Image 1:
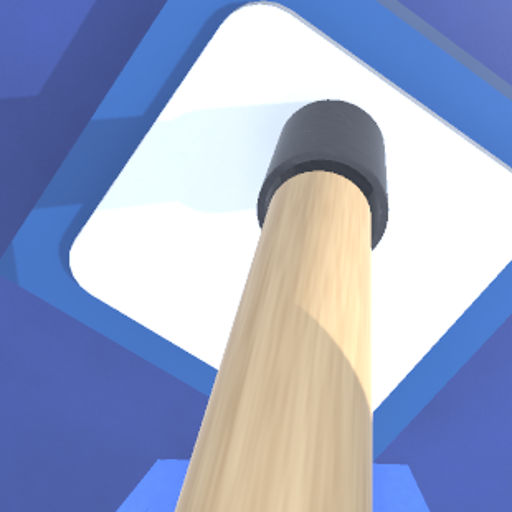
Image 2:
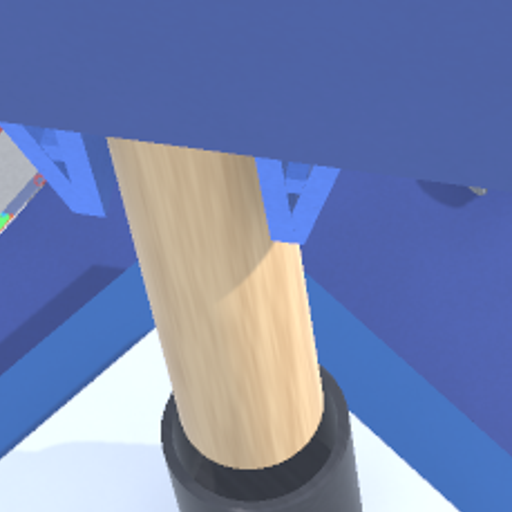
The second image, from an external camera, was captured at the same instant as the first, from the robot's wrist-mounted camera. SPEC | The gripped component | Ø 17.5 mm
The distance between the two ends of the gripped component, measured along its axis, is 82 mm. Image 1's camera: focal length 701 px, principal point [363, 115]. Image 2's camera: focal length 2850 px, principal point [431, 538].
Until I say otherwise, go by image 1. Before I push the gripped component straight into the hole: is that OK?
Yes. It's lined up and straight, so slide it straight in.
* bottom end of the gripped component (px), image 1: [319, 218]
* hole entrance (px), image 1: [322, 213]
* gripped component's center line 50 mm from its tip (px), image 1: [286, 444]
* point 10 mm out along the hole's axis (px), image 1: [318, 241]
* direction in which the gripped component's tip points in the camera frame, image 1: [0.01, -0.32, 0.95]
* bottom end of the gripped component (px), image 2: [251, 403]
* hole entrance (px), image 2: [254, 426]
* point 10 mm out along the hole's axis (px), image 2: [247, 387]
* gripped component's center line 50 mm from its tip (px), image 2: [205, 185]
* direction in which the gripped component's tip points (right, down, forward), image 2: [0.04, 0.41, 0.91]
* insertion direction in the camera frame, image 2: [0.04, 0.42, 0.91]
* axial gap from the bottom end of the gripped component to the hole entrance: 4.0 mm
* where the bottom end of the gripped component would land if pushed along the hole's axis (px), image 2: [254, 418]
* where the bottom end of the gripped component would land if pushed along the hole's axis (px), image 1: [320, 208]
